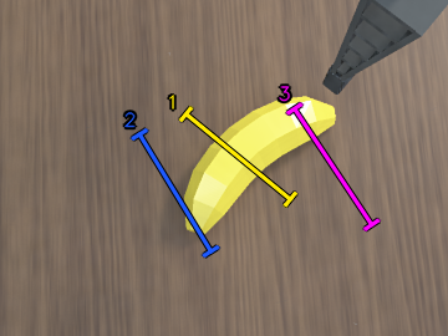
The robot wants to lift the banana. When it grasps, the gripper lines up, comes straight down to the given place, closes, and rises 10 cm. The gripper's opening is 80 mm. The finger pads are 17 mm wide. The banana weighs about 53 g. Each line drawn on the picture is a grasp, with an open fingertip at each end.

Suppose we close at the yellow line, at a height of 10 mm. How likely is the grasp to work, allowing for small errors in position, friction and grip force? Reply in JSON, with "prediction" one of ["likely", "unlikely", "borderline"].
{"prediction": "likely"}
